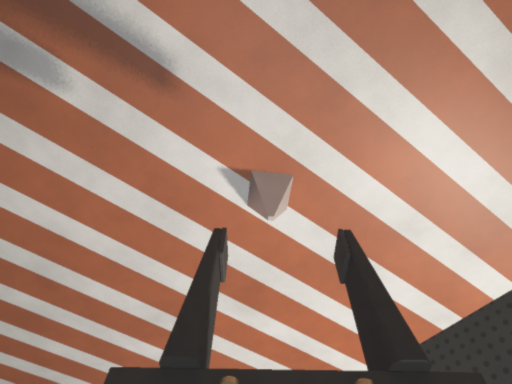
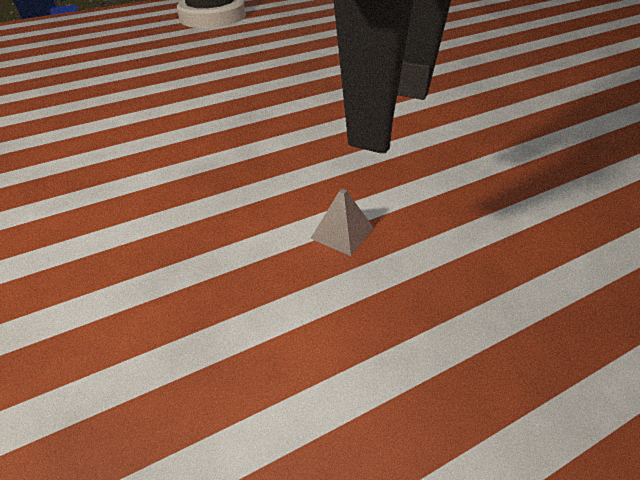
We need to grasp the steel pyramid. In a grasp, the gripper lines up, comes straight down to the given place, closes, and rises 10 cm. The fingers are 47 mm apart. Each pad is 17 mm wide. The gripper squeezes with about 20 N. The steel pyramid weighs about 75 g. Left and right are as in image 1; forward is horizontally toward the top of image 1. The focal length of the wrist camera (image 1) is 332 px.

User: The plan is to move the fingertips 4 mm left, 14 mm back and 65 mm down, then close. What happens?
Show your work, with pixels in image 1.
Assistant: Open fingertips: [230, 189] and [305, 190]
Their height above the table: 17 mm
Way in: clear.
The fingers overlap it by 13 mm from their tips.
Width at the pads: 14 mm
Once gripped, the pads press on it about 25° from head-on.
Weight: about 75 g
Center of mass: [269, 197], 5 mm horizontally from the middle of where it's gripped
The pads can hold that.
Answer: It's held firmly, and lifts cleanly.
